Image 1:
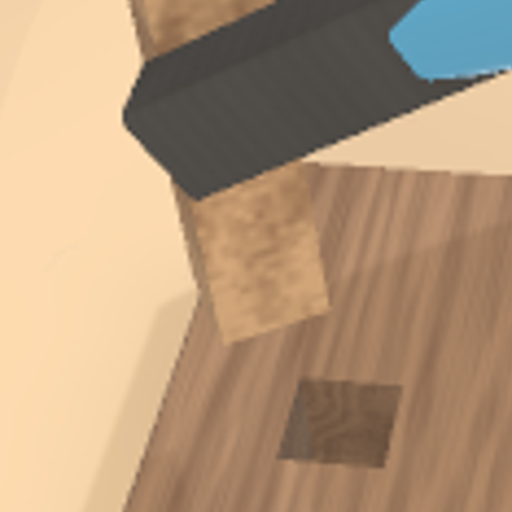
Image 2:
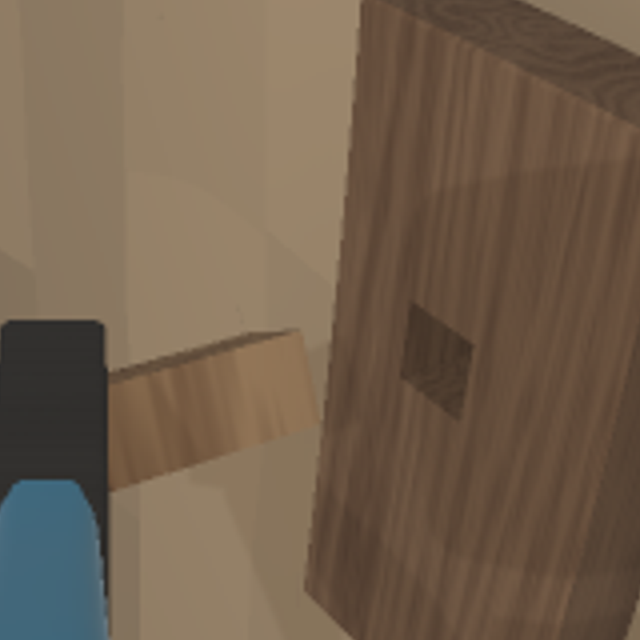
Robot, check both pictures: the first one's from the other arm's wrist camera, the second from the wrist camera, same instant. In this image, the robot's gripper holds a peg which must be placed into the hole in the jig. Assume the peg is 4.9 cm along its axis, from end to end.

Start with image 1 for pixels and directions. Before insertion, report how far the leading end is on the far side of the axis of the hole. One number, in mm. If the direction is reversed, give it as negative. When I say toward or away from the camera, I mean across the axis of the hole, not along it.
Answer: 2.8
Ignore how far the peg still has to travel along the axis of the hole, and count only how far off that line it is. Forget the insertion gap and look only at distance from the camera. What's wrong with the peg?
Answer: Too far from the camera.
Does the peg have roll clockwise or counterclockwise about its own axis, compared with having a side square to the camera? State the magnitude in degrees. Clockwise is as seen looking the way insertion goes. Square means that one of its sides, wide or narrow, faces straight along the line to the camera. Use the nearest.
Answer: Counterclockwise, 9°
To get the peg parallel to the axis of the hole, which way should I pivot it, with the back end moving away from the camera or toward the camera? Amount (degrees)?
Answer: Toward, 3°
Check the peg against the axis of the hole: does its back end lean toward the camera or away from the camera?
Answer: Away
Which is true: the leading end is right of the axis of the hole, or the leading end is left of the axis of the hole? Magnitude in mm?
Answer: Left, 6.1 mm
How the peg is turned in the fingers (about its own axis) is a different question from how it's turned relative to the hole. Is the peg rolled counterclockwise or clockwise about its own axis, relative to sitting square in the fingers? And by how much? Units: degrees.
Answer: Counterclockwise, 31°
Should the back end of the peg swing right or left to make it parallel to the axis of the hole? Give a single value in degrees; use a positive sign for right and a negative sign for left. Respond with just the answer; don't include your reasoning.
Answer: 1
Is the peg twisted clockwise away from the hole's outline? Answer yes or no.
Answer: No
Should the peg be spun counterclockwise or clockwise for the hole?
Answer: Clockwise
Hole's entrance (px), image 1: [341, 422]
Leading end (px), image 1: [260, 293]
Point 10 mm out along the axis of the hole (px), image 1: [331, 360]
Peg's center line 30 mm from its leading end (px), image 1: [212, 60]
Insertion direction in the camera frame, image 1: [0.04, 0.72, 0.69]
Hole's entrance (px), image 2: [435, 361]
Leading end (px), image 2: [285, 377]
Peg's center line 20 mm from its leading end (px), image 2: [143, 419]
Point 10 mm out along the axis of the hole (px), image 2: [375, 385]
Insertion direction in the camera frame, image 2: [0.86, -0.30, 0.41]
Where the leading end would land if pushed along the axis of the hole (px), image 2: [401, 332]
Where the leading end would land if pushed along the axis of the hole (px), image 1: [283, 413]
